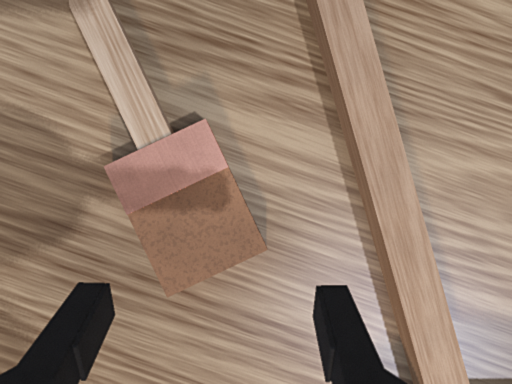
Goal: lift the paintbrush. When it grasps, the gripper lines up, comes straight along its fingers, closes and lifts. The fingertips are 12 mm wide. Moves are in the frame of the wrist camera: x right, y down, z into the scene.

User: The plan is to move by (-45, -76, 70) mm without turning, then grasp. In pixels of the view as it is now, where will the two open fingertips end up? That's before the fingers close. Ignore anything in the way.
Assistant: (74, 100) and (199, 102)

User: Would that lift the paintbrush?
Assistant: No
